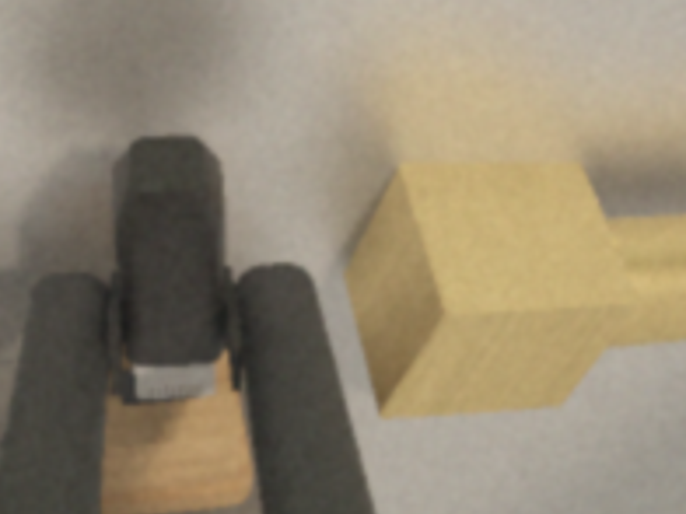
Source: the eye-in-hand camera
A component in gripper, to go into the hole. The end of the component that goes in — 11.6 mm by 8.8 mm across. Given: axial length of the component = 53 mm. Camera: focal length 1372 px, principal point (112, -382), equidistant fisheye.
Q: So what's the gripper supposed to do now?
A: Turn the component 5° counterclockwise, as seen from its rear end. Shift the component 2.6 mm left and 1.7 mm away from the camera. Then guide it straight in.
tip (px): (175, 380)
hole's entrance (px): (159, 383)
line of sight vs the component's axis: 32°
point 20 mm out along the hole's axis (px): (155, 315)
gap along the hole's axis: 3.6 mm
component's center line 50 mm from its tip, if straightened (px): (167, 180)
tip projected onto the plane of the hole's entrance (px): (176, 391)
